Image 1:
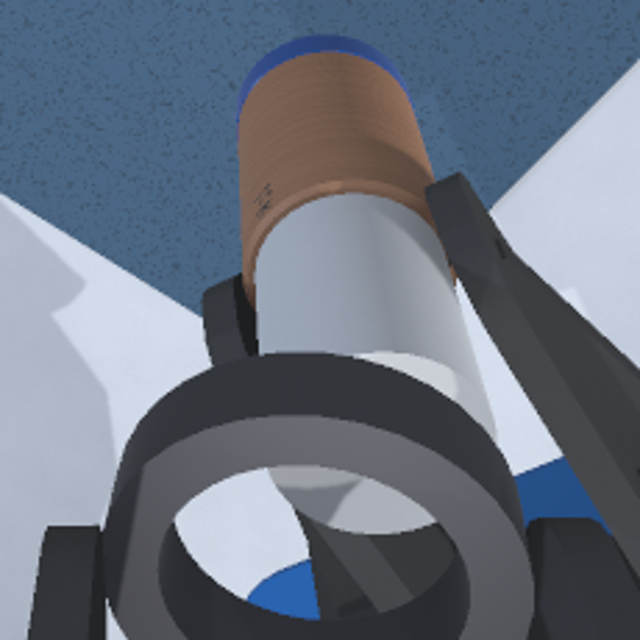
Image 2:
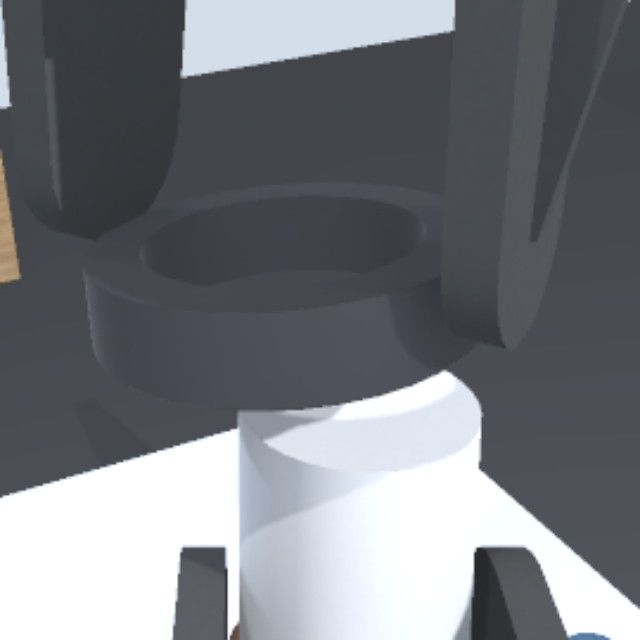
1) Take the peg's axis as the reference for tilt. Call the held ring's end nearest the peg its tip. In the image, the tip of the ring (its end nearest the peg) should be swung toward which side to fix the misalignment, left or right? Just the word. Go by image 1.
left
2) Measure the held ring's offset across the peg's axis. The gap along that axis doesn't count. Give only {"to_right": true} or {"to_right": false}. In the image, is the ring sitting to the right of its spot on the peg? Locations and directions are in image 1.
{"to_right": false}
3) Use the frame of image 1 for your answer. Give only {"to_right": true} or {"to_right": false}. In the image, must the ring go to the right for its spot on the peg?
{"to_right": true}
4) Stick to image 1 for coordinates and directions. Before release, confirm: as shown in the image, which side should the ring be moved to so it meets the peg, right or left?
Right
